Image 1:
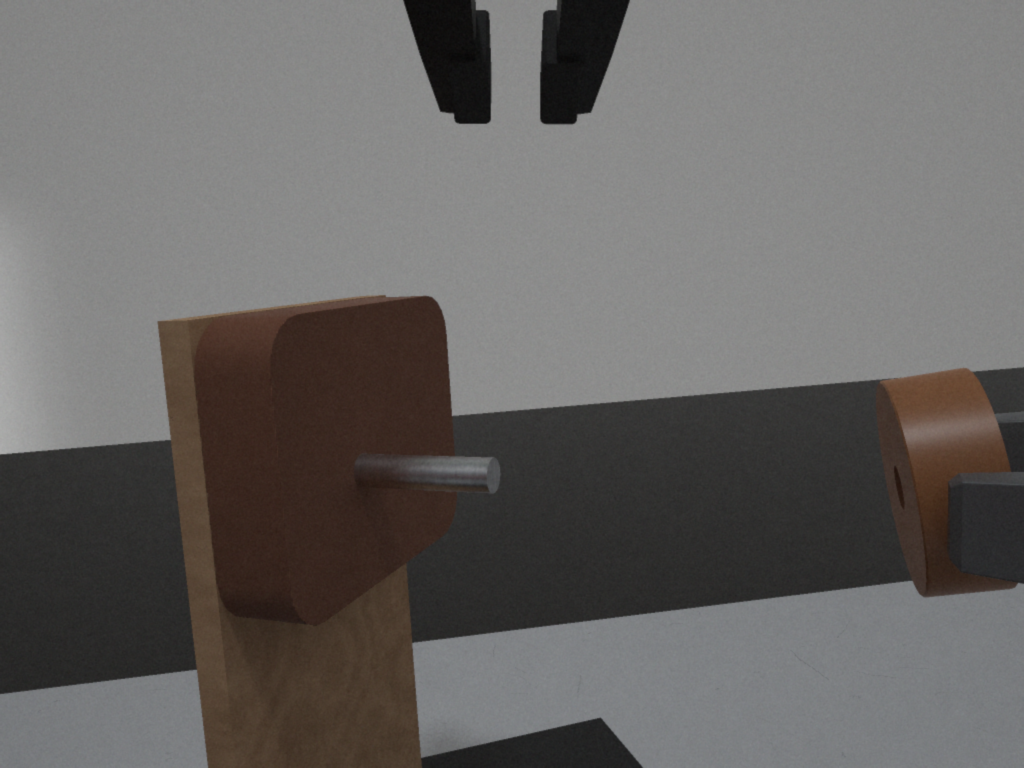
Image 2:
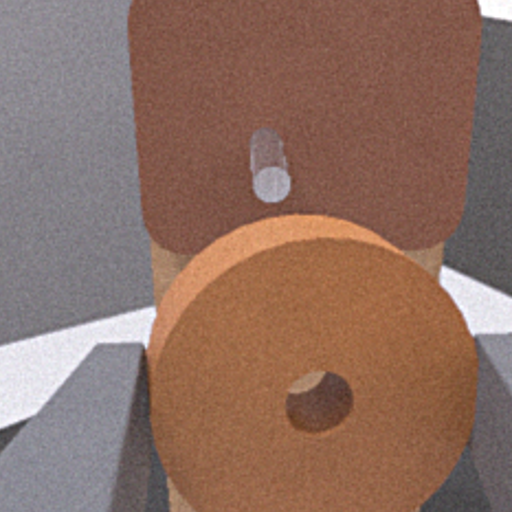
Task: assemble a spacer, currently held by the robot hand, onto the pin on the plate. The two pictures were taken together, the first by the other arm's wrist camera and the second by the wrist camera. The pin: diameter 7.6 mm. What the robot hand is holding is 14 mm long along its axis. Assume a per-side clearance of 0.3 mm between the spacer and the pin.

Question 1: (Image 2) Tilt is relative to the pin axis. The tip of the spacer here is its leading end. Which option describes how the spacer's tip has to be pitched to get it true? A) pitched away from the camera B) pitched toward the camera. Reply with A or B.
B
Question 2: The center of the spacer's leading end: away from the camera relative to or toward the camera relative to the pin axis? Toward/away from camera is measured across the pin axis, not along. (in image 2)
Toward
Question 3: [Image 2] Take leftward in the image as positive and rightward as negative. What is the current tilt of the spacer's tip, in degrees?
8°
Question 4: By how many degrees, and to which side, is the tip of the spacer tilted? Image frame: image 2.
8° to the left
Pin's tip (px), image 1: (493, 475)
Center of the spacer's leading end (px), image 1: (899, 487)
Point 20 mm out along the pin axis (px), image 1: (584, 479)
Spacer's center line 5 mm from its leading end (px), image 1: (929, 483)
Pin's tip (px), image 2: (272, 184)
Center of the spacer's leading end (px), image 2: (296, 363)
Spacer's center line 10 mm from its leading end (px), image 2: (312, 391)
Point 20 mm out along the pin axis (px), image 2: (277, 217)
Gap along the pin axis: 79 mm
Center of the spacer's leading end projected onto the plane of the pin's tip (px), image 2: (269, 180)
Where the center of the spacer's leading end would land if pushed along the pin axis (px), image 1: (492, 472)
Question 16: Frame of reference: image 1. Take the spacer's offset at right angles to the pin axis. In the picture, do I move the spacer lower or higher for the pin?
Move it lower in the picture.
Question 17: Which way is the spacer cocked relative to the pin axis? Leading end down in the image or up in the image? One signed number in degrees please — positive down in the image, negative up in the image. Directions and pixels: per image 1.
10
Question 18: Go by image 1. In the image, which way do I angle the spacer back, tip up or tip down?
Tip up
